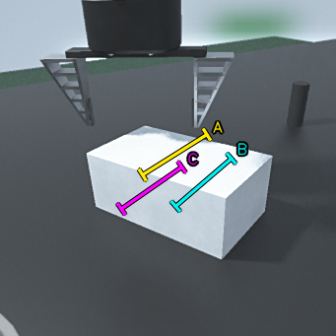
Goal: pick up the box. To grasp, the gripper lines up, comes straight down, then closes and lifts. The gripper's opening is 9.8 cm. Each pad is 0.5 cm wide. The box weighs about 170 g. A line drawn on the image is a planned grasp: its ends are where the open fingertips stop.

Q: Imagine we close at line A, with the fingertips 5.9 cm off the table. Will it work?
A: No
